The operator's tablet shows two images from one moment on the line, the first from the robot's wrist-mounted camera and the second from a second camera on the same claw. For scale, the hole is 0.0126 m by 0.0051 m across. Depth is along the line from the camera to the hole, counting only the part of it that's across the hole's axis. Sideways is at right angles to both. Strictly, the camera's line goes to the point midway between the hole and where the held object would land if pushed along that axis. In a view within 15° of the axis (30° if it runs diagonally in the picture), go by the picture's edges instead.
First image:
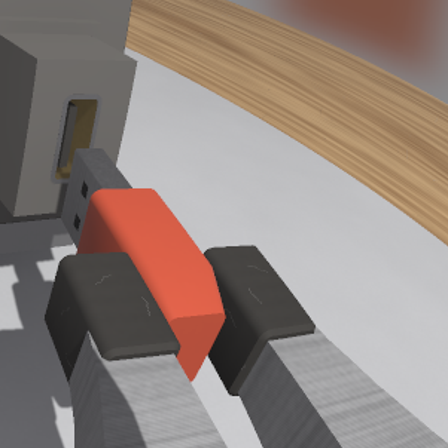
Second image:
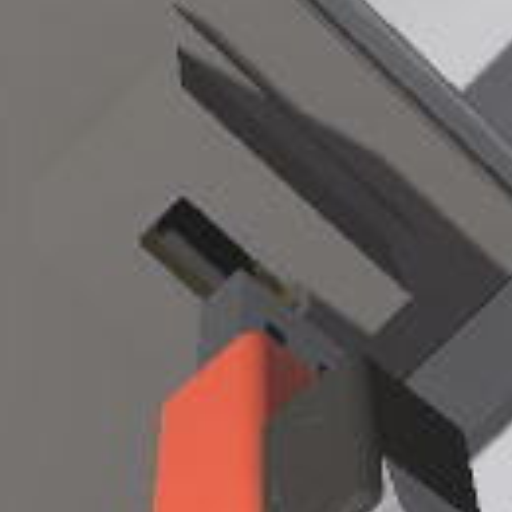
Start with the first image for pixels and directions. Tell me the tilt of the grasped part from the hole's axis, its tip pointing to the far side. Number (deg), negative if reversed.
5
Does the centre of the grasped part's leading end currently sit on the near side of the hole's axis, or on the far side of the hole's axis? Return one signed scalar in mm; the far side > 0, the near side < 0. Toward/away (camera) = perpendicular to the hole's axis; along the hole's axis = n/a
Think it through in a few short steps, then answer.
The first image: tip at [81, 184], hole at [76, 139]
The second image: tip at [279, 332], hole at [220, 271]
Let g be the gap along the axis, d the offset away from the first image's camera, and s the offset downward in the first image
s ≈ 4.3 mm
In the first image it looks 4.7 mm out along the axis: 0.65 g + 0.76 d - 0.03 s = 4.7
In the second image it looks 3.7 mm across the axis (right is positive): 1.0 d + 0.01 s = 3.7
Solving: g = 3.2 mm, d = 3.7 mm
Answer: 3.7
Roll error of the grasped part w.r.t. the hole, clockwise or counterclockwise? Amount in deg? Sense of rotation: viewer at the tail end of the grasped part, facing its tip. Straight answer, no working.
2 degrees counterclockwise
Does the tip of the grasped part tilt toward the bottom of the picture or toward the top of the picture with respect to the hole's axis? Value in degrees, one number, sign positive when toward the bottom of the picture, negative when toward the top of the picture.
-8
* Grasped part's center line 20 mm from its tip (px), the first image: [135, 272]
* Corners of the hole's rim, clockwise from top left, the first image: [68, 99], [98, 99], [82, 177], [54, 179]
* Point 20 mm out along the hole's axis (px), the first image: [155, 211]
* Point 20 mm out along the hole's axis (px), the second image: [236, 384]
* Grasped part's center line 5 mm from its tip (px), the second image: [280, 369]
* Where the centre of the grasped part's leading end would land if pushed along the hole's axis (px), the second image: [275, 316]
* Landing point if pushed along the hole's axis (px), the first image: [71, 174]
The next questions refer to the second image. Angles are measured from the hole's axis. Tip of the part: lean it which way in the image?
Left
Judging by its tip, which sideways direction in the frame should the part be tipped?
Left
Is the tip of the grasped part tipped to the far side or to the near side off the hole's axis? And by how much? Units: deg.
8 degrees to the near side
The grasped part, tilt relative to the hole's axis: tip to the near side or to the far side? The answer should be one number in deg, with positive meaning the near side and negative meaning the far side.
8
